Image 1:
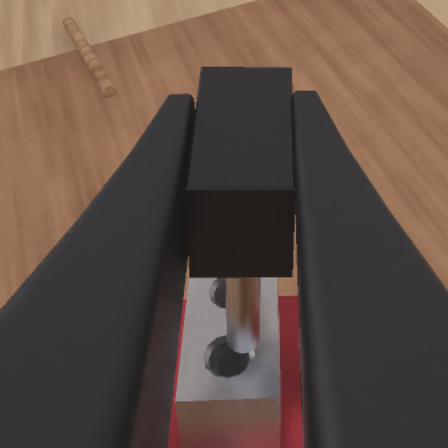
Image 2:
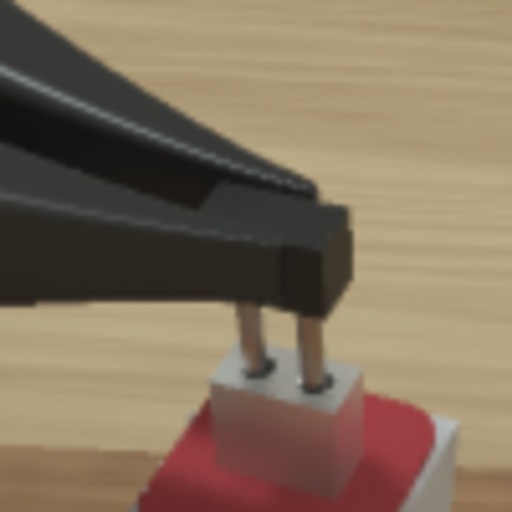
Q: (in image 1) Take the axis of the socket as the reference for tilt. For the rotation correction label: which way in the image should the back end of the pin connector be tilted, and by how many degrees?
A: Left, 2°
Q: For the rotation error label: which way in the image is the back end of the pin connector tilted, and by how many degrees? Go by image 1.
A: Right, 2°
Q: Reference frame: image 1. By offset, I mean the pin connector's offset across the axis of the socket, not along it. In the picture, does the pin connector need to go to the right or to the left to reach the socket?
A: It needs to go to the left.
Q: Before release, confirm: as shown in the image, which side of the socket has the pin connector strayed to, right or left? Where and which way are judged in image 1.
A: Right
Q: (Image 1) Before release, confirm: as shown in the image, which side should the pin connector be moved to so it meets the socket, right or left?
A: Left
